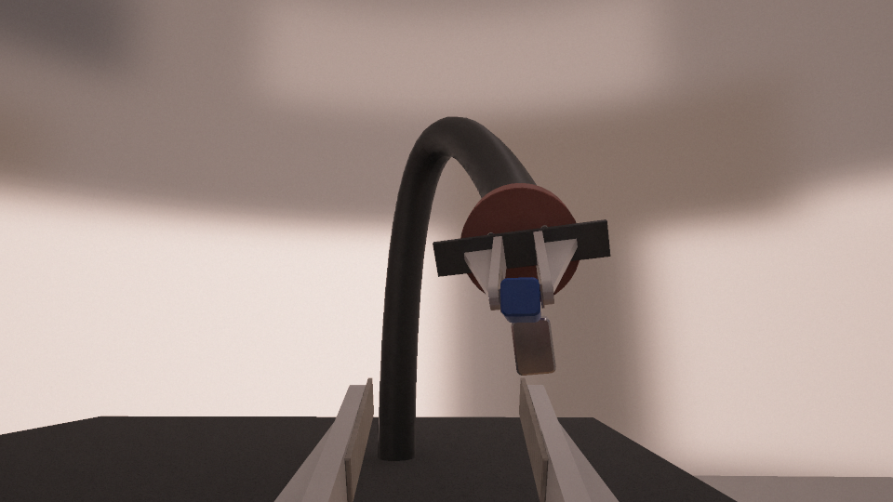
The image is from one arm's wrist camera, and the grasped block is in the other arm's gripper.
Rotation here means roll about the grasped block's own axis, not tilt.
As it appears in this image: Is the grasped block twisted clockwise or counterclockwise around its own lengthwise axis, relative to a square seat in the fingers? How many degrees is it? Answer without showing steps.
5 deg clockwise
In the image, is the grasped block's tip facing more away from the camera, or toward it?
Toward
